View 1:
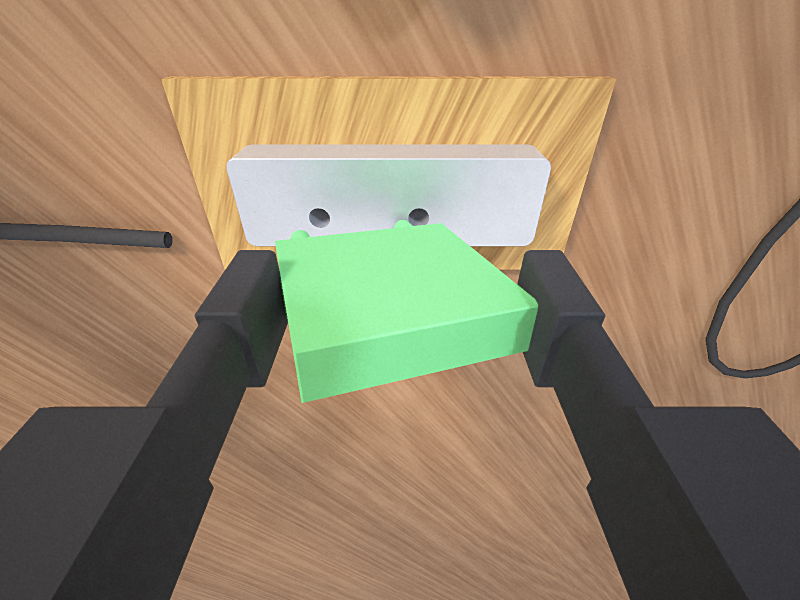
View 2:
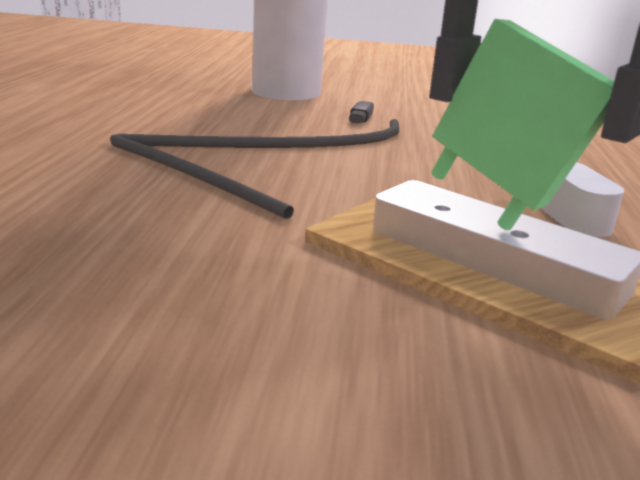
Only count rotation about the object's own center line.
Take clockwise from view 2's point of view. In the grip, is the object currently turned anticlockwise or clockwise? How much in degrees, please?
Clockwise, 1 deg

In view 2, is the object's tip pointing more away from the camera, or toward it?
Away

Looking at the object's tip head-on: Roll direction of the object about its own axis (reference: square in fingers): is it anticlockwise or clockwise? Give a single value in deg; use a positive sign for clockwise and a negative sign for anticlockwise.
-1
